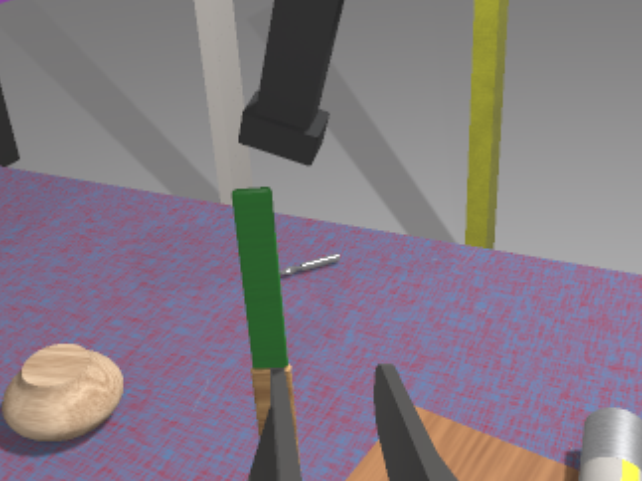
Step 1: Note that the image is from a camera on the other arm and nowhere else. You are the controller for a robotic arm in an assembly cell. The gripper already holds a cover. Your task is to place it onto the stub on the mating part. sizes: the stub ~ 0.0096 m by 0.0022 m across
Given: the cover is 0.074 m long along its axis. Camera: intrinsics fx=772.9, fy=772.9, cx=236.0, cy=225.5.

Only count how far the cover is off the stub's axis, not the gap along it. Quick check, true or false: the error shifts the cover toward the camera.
False
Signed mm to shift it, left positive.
8 mm
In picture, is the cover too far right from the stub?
Yes
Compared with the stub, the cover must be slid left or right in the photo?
Left
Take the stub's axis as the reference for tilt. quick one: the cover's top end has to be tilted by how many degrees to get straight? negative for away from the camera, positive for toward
-16°
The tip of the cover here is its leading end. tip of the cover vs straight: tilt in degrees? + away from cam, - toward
+16°
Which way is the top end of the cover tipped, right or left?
It's tipped right.
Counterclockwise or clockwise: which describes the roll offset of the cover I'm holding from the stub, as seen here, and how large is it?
Clockwise, 18°.
